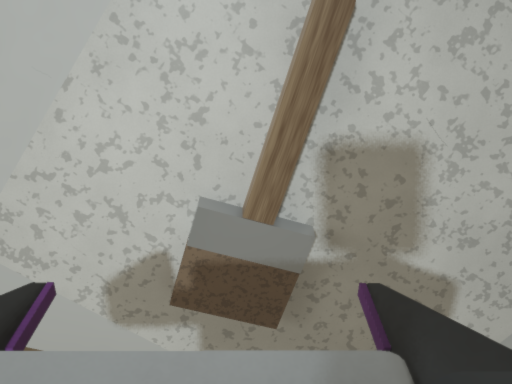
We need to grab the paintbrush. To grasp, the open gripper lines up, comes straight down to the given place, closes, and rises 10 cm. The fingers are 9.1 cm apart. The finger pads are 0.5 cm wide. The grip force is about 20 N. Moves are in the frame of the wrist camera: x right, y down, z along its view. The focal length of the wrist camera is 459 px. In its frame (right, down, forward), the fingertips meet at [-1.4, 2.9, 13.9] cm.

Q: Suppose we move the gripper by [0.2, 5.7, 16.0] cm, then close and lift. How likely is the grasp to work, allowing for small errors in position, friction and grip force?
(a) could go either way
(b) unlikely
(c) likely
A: b

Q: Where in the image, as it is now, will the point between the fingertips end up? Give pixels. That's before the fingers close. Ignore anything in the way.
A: [237, 324]

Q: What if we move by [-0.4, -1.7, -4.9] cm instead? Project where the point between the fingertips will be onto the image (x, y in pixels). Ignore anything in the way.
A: [160, 254]

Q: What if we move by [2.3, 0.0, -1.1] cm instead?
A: [288, 296]
